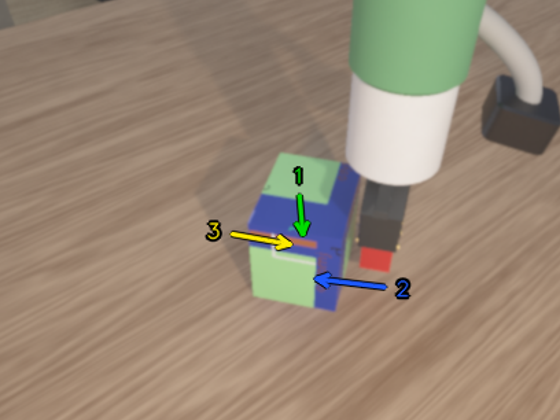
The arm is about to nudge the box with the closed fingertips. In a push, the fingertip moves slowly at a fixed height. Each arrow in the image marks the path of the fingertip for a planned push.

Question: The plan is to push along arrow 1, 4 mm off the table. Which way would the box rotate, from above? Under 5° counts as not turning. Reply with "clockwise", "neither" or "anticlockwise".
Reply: neither

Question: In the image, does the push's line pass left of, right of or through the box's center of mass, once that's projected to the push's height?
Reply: Through it

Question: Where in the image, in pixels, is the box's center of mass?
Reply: (307, 231)

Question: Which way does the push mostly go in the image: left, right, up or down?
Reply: down
